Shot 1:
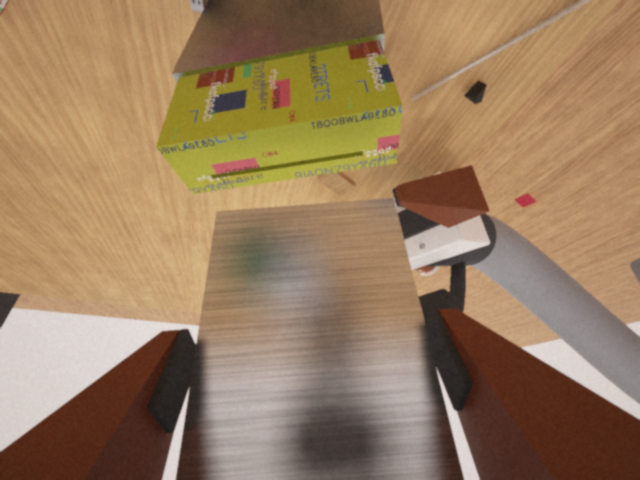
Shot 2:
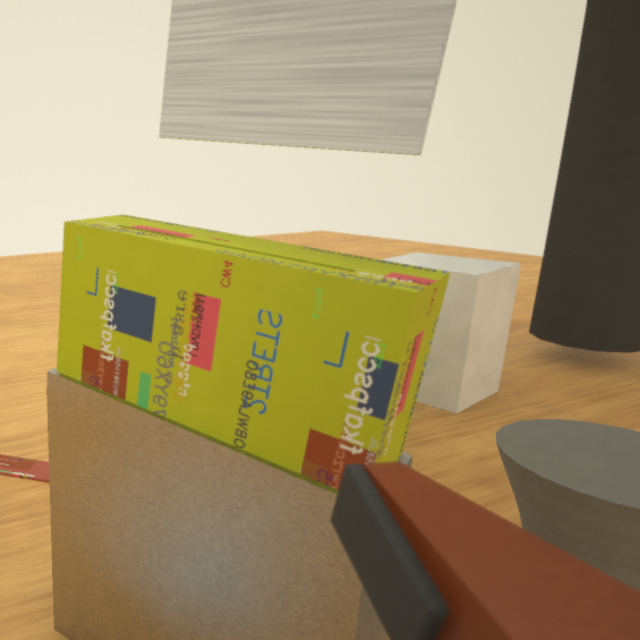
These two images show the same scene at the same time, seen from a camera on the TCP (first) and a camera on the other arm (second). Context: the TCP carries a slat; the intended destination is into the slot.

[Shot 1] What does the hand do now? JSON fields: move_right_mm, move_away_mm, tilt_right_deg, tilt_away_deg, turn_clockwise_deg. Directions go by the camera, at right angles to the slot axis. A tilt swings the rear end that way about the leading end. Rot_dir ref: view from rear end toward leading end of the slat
{"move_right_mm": -7.4, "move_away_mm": 3.7, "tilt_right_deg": 0, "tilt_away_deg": 0, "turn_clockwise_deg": -6}
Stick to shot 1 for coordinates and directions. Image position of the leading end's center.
[305, 205]
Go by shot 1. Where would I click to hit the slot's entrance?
[285, 165]
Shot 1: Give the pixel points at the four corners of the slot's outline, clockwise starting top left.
[211, 174], [362, 151], [362, 155], [213, 178]
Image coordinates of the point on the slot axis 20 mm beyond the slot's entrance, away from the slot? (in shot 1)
[286, 201]
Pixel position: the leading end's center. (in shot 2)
[268, 145]
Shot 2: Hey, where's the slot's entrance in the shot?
[220, 245]
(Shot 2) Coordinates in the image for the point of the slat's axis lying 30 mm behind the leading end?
[290, 5]
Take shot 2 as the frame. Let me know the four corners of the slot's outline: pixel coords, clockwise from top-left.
[116, 226], [121, 225], [355, 270], [351, 271]
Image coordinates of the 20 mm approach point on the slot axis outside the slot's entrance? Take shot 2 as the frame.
[231, 165]
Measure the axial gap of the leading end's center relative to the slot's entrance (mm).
25.5 mm
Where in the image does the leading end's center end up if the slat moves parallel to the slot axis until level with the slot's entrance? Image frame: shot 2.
[252, 249]
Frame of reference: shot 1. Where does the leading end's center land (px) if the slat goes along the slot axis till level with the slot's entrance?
[302, 158]
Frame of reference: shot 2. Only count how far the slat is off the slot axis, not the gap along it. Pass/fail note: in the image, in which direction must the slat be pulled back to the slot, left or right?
Left
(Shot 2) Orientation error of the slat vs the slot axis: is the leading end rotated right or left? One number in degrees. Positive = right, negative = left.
0
